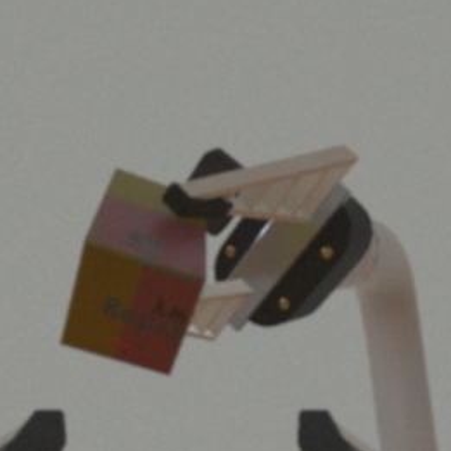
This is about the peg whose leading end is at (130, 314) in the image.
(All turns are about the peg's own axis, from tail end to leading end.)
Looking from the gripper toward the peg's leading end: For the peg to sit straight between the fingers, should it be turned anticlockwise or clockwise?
Anticlockwise
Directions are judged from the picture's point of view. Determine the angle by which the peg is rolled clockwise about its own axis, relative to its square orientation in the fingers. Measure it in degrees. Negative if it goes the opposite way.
-14.4
